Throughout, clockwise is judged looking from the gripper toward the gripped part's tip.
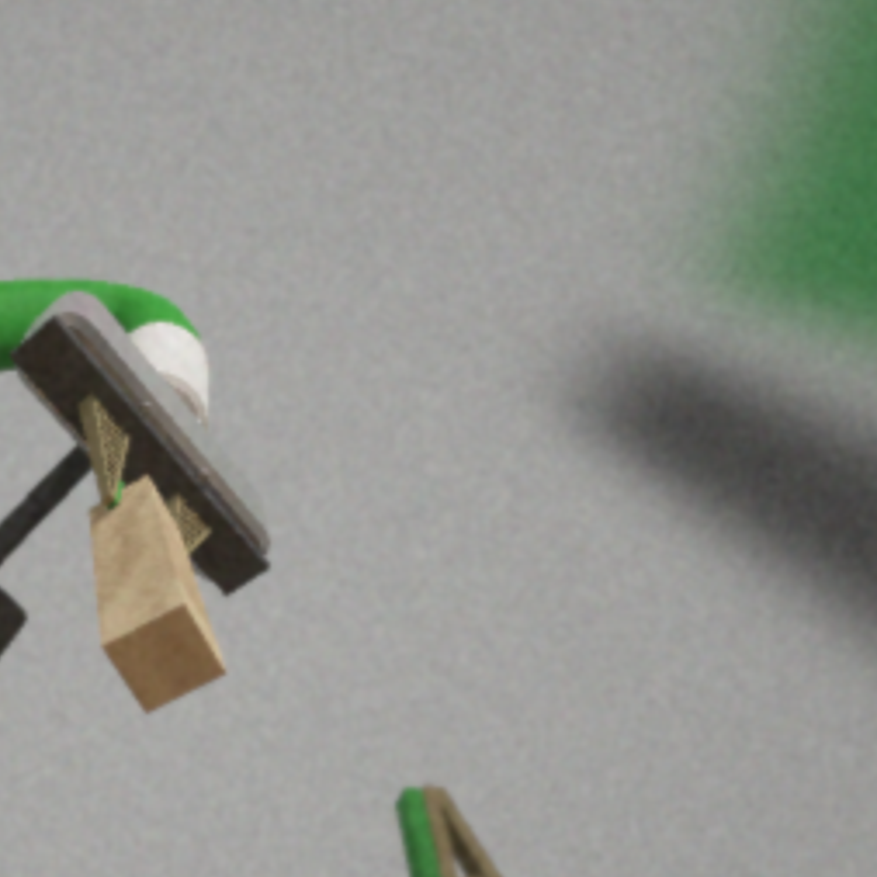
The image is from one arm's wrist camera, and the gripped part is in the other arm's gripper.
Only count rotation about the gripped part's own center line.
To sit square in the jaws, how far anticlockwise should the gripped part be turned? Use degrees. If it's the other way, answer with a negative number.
-11
